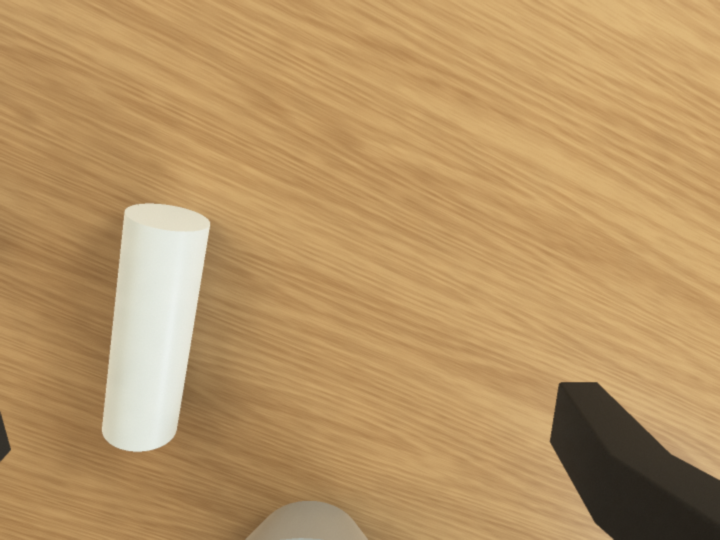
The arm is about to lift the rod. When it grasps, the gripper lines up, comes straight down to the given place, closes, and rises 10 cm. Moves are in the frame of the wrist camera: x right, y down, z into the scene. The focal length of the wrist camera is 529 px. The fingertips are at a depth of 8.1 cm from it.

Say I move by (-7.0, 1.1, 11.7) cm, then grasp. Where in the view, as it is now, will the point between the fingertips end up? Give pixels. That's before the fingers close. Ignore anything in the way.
(139, 358)

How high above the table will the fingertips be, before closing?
3.9 cm

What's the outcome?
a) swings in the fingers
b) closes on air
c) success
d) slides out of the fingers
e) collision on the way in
b

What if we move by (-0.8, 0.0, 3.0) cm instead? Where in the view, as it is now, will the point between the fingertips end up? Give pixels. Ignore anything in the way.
(265, 377)

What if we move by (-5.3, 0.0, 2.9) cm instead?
(47, 378)

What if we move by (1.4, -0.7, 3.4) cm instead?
(368, 342)

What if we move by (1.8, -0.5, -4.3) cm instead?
(438, 515)
